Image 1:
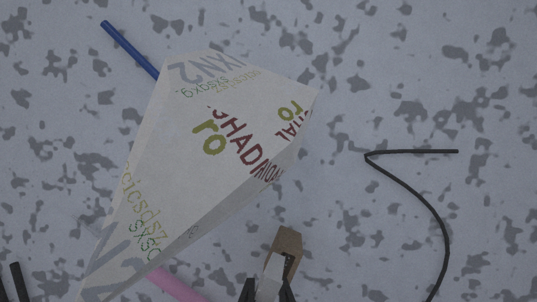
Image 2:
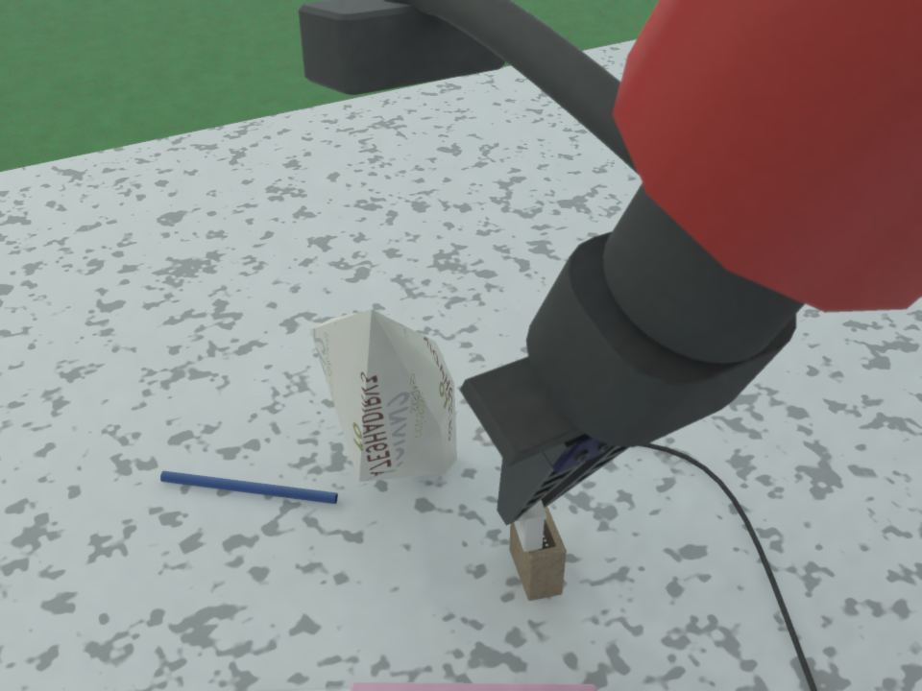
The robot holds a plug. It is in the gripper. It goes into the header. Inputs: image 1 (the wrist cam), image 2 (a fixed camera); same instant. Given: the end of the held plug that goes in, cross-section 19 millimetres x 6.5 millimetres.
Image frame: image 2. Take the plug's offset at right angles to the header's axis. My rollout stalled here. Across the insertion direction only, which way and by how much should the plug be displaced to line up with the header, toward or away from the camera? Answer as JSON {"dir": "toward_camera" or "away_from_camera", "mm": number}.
{"dir": "away_from_camera", "mm": 1.9}
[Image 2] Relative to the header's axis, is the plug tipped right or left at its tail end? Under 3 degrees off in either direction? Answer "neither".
neither
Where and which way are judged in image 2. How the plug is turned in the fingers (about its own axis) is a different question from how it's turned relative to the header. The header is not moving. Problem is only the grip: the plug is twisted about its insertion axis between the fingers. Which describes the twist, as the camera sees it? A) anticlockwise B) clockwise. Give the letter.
B
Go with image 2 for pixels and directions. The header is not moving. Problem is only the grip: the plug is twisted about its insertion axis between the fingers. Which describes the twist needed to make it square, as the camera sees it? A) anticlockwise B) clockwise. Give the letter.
A
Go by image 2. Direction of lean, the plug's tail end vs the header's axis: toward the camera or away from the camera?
toward
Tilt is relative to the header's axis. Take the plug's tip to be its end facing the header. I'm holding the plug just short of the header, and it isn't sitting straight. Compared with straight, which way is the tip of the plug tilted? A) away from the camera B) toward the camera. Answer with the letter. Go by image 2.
A
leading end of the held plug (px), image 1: [272, 269]
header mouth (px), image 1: [281, 271]
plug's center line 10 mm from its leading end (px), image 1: [269, 283]
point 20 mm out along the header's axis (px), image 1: [280, 298]
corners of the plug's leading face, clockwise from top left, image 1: [273, 251], [285, 256], [271, 287], [258, 281]
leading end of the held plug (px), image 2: [525, 528]
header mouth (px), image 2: [538, 527]
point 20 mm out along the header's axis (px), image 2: [541, 486]
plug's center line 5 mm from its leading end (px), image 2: [526, 519]
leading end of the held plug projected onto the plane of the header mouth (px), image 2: [525, 530]
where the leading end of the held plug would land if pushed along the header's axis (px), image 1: [272, 268]
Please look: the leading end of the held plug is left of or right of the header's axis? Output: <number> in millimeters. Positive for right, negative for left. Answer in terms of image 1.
-4.6
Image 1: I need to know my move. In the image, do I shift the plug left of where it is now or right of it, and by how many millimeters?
Right of it, 4.6 mm
